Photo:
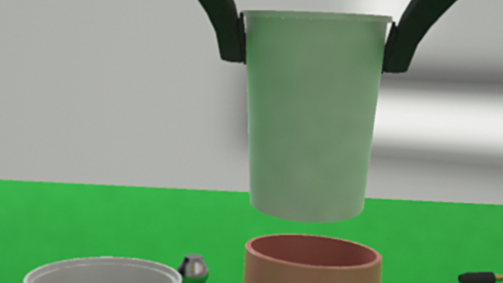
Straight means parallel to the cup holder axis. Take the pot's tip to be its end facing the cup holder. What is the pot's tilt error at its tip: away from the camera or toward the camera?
The tip is off by 10.0° away from the camera.
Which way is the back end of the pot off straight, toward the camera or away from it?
Toward the camera, by 10.0°.
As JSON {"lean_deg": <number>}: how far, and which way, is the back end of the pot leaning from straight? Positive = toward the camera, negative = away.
{"lean_deg": 10.0}
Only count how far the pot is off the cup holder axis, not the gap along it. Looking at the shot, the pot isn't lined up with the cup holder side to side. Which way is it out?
Left
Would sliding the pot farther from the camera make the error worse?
Yes
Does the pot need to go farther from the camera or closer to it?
Closer to the camera, by 3.1 mm.
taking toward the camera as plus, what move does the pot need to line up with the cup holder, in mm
+3.1 mm
